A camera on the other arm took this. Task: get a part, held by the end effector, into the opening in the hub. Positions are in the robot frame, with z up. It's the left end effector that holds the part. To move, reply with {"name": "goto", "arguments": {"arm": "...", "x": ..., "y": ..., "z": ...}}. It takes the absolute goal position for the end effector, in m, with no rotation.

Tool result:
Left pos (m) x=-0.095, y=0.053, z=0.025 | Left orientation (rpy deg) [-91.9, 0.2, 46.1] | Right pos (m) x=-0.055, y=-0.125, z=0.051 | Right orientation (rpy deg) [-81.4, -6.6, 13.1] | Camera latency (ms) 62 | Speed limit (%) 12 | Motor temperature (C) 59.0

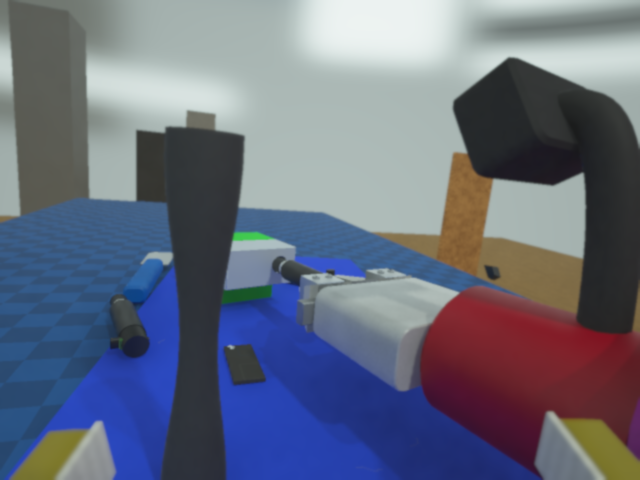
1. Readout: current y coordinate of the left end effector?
0.053

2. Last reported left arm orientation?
[-91.9, 0.2, 46.1]
